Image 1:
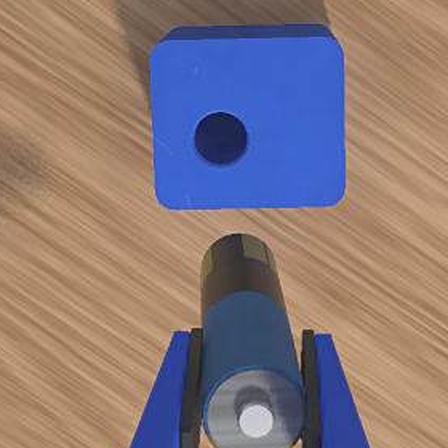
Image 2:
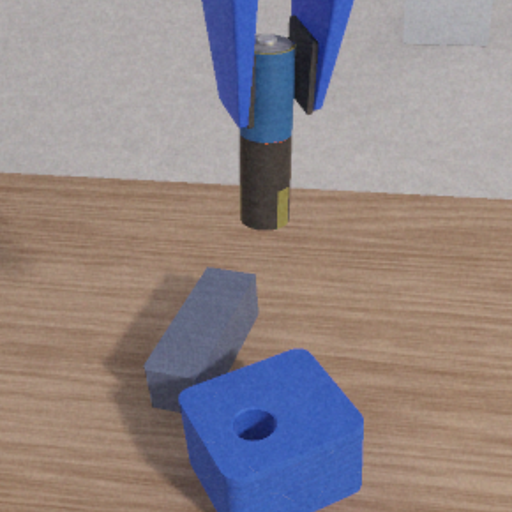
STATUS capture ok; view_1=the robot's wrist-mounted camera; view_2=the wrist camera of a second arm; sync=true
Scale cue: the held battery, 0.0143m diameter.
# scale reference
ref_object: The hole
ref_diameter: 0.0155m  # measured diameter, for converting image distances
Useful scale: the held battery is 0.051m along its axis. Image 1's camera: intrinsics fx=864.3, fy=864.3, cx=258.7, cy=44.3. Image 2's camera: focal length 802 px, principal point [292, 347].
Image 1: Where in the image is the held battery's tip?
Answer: [238, 268]
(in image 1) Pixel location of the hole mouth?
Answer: [220, 139]
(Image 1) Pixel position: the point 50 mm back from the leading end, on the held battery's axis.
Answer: [255, 415]
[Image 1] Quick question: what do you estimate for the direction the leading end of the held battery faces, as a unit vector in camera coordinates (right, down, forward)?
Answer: [-0.07, -0.14, 0.99]
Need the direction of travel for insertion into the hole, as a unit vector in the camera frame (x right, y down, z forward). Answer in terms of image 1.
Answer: [0.01, -0.13, 0.99]
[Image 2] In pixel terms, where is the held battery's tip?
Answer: [264, 218]
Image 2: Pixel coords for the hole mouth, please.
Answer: [254, 423]
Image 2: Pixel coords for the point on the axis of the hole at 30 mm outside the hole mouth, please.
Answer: [248, 361]
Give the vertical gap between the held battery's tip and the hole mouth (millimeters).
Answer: 85.6 mm
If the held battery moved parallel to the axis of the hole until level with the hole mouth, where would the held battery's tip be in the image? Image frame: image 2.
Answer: [278, 423]
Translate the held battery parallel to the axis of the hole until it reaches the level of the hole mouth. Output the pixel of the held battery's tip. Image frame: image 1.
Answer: [247, 153]
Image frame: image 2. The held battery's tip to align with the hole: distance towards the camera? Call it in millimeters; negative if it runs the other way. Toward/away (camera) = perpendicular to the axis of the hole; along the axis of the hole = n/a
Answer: -1.3
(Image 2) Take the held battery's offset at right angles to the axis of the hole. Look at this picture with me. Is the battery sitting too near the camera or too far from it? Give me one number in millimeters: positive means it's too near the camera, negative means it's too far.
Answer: +1.3 mm
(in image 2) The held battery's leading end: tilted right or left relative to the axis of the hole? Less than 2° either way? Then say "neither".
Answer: left
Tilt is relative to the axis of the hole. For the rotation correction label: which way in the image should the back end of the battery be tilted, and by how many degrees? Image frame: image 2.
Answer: Left, 4°
